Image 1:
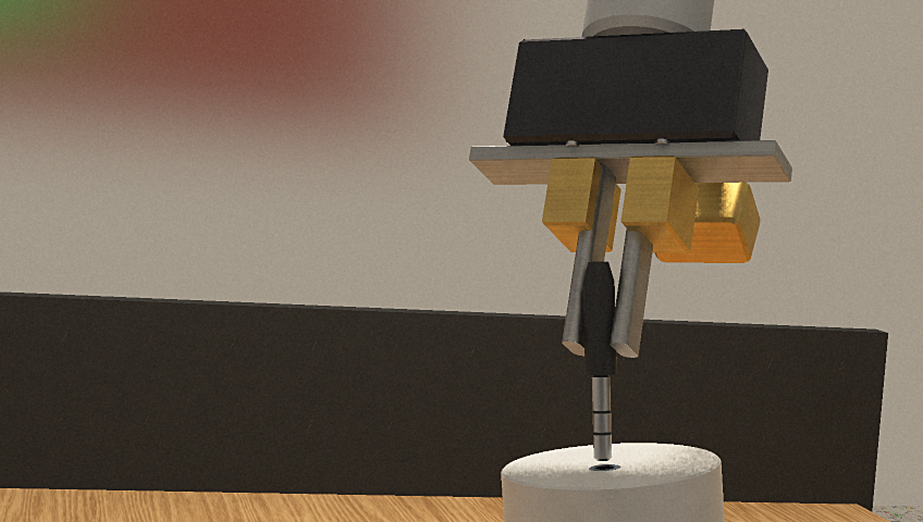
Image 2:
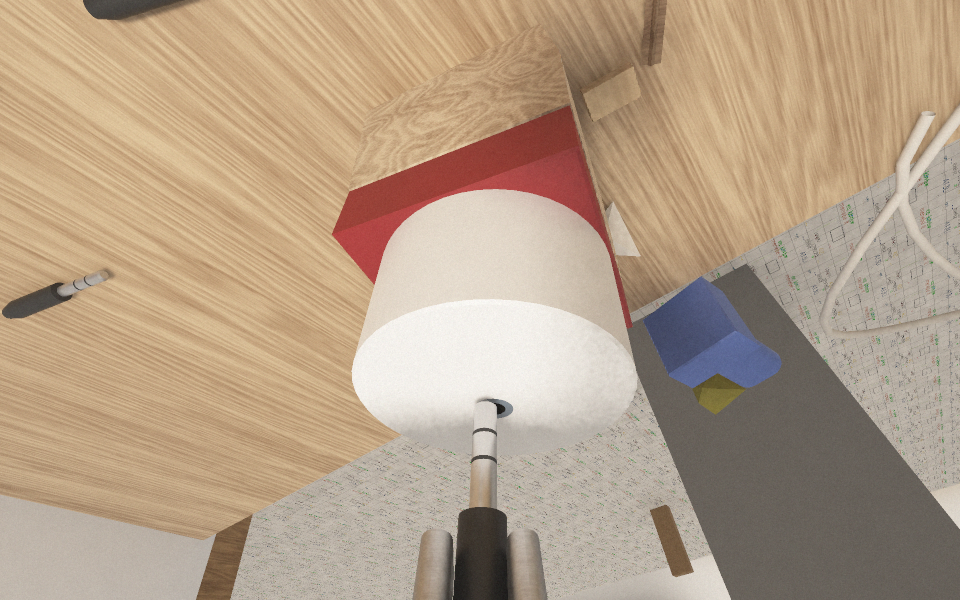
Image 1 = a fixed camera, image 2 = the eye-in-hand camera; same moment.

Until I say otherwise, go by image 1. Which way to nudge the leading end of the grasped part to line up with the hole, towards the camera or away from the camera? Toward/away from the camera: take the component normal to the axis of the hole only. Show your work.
Image 1: leading end at [602, 460], hole at [604, 467]
Image 2: leading end at [485, 405], hole at [493, 408]
Let g be the gap along the axis, d the offset away from image 1's camera, and s the offset to the right in image 1
s ≈ -0.5 mm
In image 1 it looks 2.6 mm out along the axis: 0.98 g + 0.2 d = 2.6
In image 2 it looks -0.9 mm out along the axis: 0.87 g - 0.46 d - 0.18 s = -0.9
Solving: g = 1.6 mm, d = 5.2 mm
So: towards

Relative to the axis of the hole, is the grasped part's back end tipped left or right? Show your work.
Leading end at [602, 460]
50 mm back along its center line: [599, 316]
If it were straight, that would be at [593, 317]
The difference has a component of 6.0 px right
At about 2.9 px/mm, that's 6.0 / 2.9 = 2.1 mm
Its back end leans asin(2.1 / 50) = 2° that way, so its leading end points left
So: right

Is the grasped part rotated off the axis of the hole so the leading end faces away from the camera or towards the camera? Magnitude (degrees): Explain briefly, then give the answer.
If it were straight, the grasped part would be seen about 79° from end-on
It's seen about 83° from end-on
Its back end leans 83 - 79 = 4° away from the camera, so its leading end points towards the camera
So: 4° towards
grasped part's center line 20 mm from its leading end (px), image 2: [483, 475]
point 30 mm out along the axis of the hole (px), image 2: [491, 521]
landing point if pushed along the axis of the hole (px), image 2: [485, 400]
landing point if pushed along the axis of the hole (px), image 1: [603, 464]

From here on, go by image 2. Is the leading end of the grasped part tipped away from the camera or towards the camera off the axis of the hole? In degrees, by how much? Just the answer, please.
5° away
